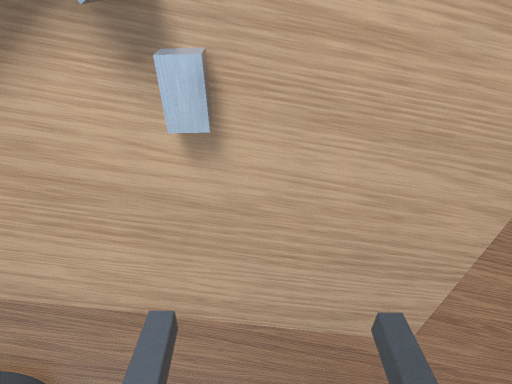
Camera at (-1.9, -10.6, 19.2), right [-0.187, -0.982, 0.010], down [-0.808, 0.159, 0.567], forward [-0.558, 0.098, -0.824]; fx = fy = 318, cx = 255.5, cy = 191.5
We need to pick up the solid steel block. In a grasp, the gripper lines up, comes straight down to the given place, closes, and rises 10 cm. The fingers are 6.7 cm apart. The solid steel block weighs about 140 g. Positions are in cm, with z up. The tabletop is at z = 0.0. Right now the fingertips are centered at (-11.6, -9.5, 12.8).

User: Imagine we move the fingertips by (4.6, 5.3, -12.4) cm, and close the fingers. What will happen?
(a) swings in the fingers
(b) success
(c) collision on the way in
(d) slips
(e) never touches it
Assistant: b

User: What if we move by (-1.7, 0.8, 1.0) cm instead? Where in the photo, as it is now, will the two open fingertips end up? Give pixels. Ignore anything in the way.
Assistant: (164, 379) and (358, 380)

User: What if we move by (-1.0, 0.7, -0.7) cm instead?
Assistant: (172, 321) and (350, 322)
